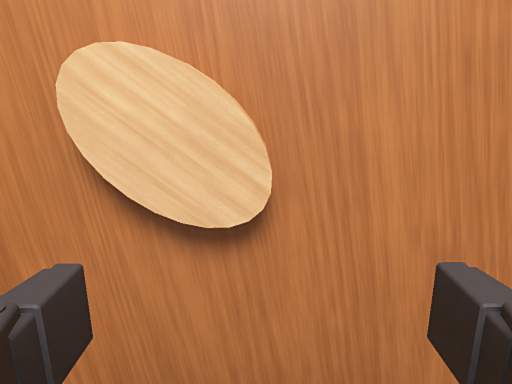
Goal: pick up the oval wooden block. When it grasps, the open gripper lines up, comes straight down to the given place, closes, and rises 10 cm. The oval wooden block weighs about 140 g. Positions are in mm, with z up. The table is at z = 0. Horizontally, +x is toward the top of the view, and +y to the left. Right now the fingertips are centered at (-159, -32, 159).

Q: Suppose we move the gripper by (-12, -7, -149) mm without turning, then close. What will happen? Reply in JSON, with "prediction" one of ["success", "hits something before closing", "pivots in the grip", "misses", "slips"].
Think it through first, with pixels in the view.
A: Open fingertips: (204, 193) and (335, 193)
Their height above the table: 10 mm
Way in: a finger hits the oval wooden block at (189, 184).
Answer: {"prediction": "hits something before closing"}

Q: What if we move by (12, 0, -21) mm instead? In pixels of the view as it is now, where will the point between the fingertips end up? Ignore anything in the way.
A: (259, 228)
